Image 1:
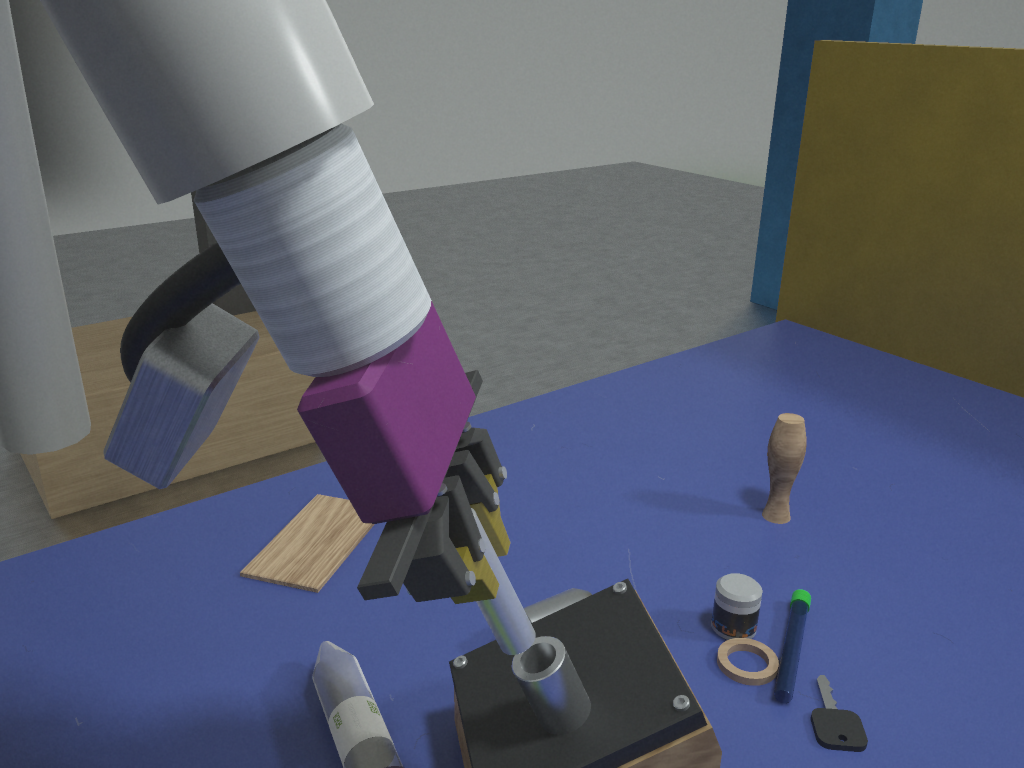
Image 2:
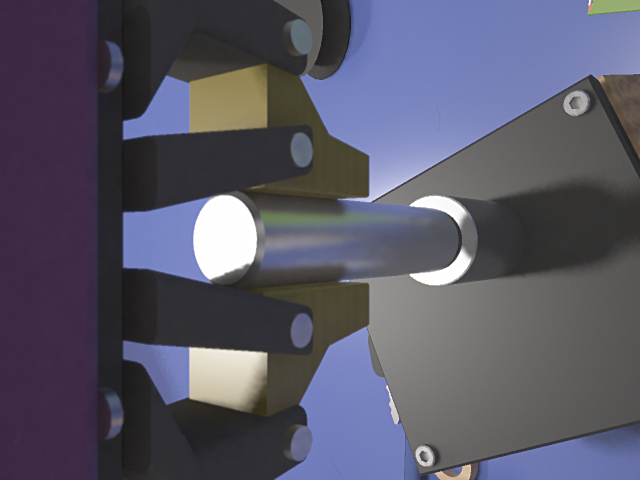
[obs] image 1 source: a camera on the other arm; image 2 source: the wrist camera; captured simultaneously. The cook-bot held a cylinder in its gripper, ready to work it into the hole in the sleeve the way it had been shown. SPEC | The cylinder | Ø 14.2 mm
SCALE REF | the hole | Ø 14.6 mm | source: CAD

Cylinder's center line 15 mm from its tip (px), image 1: (504, 613)
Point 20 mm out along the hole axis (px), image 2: (388, 240)
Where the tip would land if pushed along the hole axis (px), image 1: (527, 659)
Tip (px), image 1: (518, 641)
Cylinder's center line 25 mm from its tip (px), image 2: (367, 240)
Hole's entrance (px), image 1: (537, 657)
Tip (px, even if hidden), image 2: (430, 240)
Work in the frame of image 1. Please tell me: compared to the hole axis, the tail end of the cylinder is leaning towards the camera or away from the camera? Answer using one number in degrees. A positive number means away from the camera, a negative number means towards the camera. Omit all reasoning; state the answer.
0
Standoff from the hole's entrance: 9.6 mm
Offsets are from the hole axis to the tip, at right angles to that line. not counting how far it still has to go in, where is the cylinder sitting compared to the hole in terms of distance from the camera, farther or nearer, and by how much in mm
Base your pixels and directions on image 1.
farther, 2.0 mm
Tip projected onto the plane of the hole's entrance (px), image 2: (449, 240)
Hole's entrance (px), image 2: (433, 240)
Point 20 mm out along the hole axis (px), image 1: (519, 620)
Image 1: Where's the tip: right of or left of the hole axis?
Left
